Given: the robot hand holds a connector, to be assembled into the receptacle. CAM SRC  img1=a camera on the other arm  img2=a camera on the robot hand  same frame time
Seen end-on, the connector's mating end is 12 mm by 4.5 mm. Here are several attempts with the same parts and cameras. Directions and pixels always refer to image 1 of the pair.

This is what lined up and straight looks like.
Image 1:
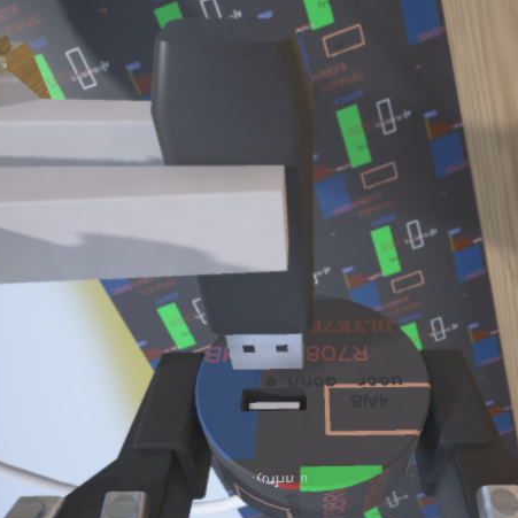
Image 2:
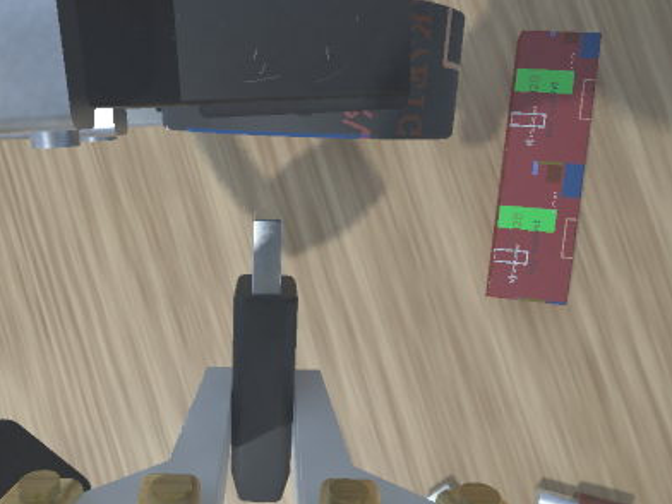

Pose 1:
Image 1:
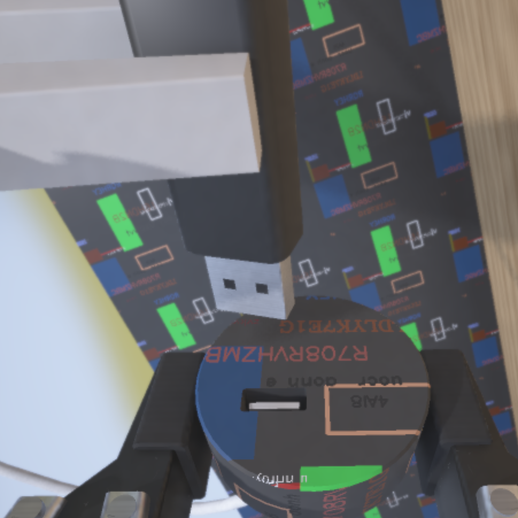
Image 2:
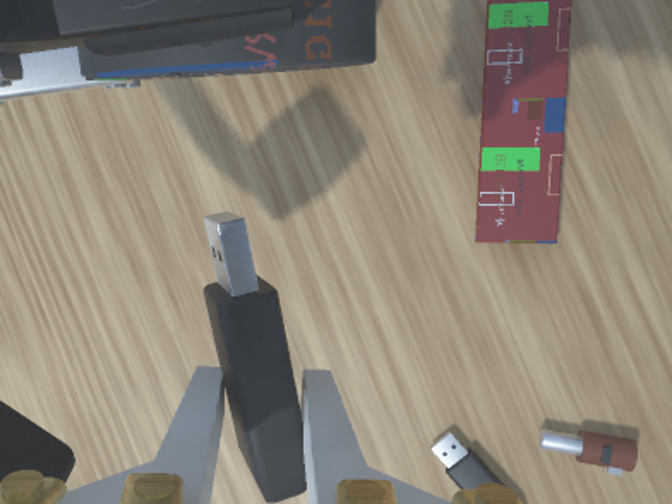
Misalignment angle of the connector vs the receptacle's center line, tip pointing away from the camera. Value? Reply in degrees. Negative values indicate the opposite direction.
-7.7

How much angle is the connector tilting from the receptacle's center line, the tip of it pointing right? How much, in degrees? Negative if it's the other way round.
1.1

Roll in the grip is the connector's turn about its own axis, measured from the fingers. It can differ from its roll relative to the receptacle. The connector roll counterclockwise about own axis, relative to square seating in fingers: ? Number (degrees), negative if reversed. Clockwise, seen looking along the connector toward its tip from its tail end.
-16.3

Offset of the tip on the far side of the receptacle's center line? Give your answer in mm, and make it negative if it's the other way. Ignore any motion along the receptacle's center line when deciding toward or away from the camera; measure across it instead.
4
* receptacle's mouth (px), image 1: (274, 399)
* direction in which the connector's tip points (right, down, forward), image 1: [0.04, 0.77, 0.63]
